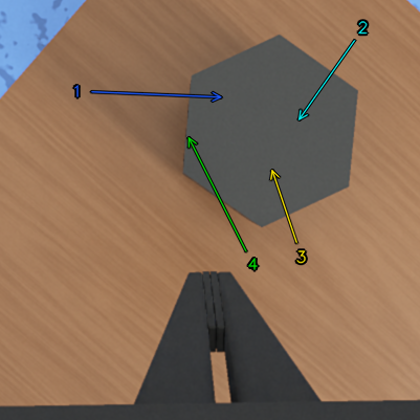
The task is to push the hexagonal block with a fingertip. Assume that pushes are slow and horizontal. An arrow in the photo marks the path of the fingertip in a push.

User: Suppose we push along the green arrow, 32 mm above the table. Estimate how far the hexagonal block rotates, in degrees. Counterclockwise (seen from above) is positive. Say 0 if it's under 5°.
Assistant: -21
